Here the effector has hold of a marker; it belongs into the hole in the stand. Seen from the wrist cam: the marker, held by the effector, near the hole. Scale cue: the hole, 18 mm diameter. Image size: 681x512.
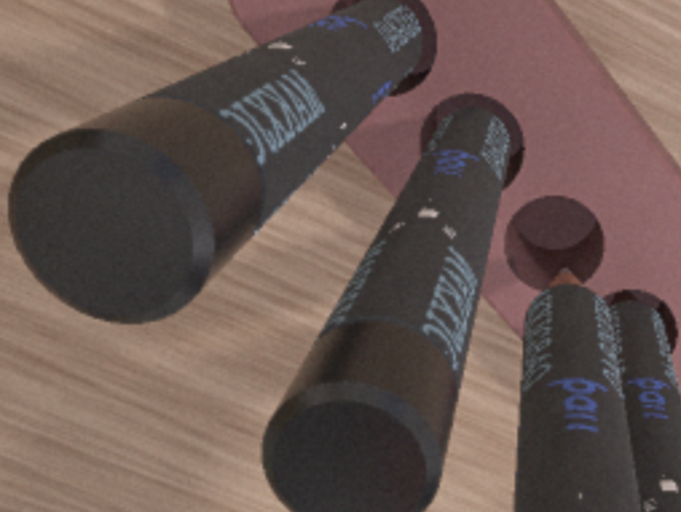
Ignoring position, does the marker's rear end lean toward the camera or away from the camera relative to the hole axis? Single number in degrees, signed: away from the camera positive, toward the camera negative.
0
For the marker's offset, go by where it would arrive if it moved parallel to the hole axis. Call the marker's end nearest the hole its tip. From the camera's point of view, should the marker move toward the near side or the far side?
Toward the near side.
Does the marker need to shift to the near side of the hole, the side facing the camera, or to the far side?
near
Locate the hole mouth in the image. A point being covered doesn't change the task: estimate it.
(554, 245)
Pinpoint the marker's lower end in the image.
(565, 271)
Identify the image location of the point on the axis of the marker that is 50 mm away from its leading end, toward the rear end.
(571, 396)
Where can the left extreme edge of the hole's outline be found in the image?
(503, 245)
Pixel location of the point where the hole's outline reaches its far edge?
(554, 292)
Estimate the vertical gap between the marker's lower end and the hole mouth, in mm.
6.4 mm
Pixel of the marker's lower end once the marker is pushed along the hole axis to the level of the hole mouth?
(564, 259)
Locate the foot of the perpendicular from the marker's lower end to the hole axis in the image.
(553, 256)
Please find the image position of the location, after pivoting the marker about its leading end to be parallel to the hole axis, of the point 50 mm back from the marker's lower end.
(566, 398)
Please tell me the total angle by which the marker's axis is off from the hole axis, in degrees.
1°
